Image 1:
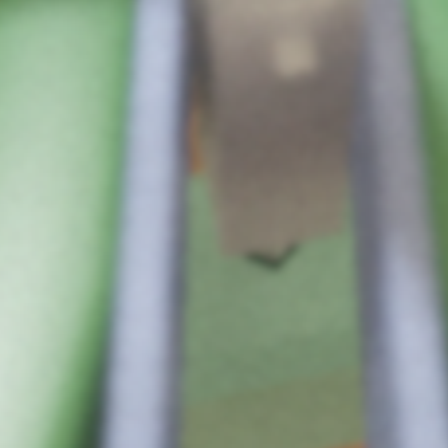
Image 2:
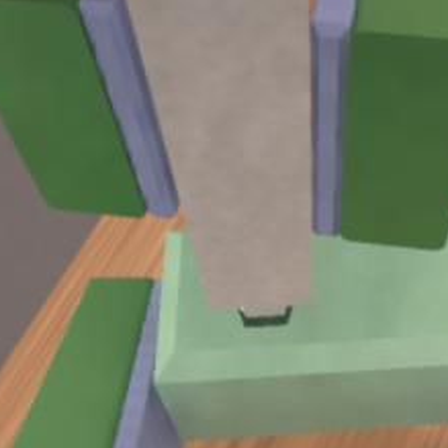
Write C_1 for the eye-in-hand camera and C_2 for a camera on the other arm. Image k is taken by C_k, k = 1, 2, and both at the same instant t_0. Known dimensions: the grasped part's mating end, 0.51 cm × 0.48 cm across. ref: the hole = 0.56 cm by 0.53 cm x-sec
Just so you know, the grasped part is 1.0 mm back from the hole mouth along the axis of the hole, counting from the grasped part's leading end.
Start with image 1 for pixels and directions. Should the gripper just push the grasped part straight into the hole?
Yes. It's lined up and straight, so guide it straight in.
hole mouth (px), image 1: [266, 230]
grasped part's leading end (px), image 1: [266, 223]
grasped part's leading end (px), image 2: [264, 293]
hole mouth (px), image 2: [265, 301]
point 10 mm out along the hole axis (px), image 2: [256, 231]
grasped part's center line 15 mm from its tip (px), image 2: [249, 175]
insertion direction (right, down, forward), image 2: [-0.01, 0.59, 0.81]
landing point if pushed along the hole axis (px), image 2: [265, 300]
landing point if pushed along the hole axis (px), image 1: [266, 231]
